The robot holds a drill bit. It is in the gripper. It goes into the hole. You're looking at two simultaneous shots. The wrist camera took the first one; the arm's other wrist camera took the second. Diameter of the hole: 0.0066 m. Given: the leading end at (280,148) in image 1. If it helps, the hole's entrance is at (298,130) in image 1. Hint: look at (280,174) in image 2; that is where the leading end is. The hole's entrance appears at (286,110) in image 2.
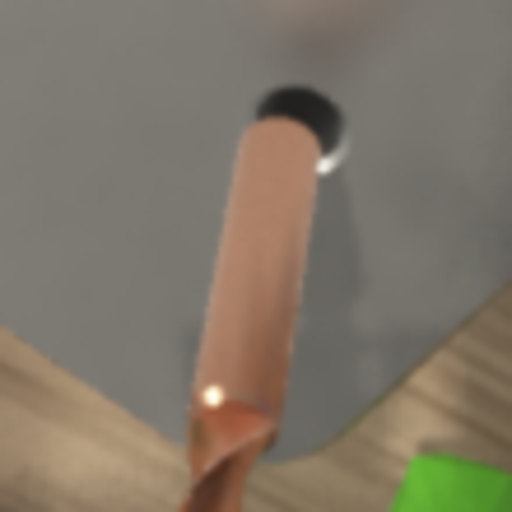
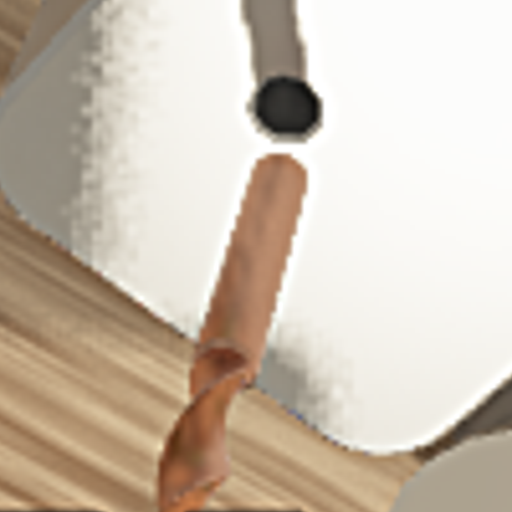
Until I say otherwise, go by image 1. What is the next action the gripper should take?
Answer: Move the drill bit 1 mm right and 3 mm away from the camera. Then push it straight in.
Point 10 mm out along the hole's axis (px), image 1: (281,205)
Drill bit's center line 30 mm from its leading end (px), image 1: (237,401)
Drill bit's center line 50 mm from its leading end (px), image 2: (187,494)
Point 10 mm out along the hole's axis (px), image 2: (274,160)
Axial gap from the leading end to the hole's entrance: 7 mm
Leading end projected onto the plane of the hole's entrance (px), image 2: (289,137)
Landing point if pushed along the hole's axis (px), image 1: (293,94)
